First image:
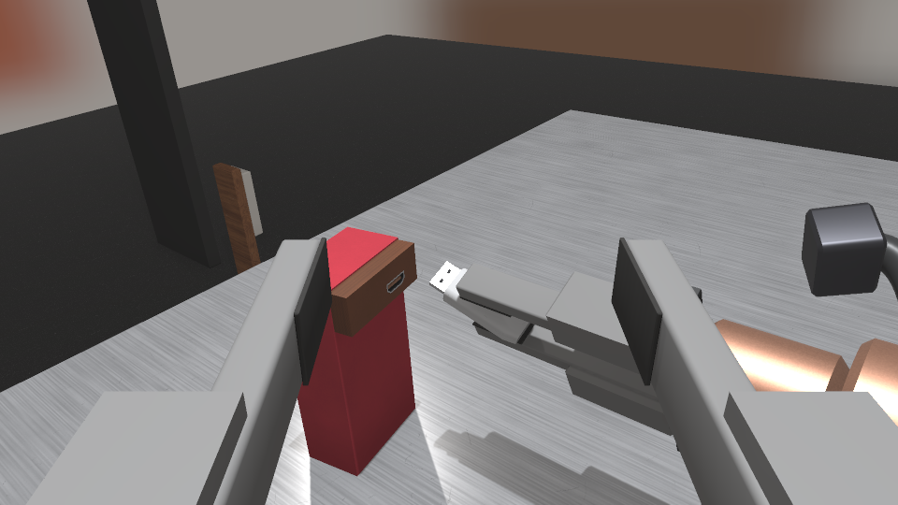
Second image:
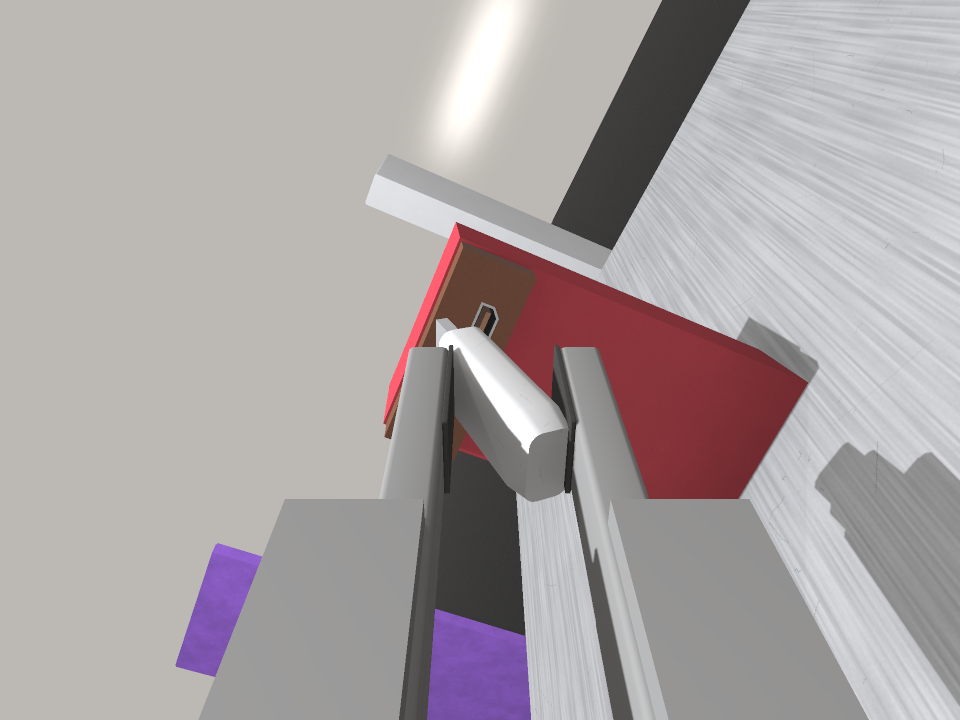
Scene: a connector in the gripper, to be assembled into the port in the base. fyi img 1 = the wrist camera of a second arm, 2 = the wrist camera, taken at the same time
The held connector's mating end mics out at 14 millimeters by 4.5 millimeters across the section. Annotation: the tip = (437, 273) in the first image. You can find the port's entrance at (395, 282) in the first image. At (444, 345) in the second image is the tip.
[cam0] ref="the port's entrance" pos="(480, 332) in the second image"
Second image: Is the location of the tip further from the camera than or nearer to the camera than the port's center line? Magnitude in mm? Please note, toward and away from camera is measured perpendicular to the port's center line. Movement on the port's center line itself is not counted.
Nearer, 5.7 mm

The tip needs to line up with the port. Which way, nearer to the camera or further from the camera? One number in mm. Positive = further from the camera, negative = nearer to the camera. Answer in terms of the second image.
5.7

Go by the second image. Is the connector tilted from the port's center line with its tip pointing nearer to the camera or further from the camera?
Nearer

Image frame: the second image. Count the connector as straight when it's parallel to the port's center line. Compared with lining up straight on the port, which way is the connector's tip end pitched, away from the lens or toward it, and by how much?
Toward the lens, 13°

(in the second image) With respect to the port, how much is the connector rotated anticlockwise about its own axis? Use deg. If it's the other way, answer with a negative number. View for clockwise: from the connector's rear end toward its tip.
23

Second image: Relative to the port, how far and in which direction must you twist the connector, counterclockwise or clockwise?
Twist it 23° clockwise.

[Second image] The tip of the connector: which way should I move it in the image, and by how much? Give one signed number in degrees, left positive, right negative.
-19°

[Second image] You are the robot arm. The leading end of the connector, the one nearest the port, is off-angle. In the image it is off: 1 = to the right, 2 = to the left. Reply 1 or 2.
2
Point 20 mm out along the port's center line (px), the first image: (430, 291)
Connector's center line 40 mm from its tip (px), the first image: (509, 319)
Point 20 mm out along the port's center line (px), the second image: (486, 356)
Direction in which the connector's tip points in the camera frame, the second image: [-0.41, -0.45, 0.79]
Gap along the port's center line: 24.5 mm
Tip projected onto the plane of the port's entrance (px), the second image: (443, 317)
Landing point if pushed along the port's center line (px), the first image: (393, 263)

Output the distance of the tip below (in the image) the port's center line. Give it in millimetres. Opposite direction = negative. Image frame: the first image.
-9.0

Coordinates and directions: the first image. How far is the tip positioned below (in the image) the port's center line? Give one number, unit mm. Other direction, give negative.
-9.0
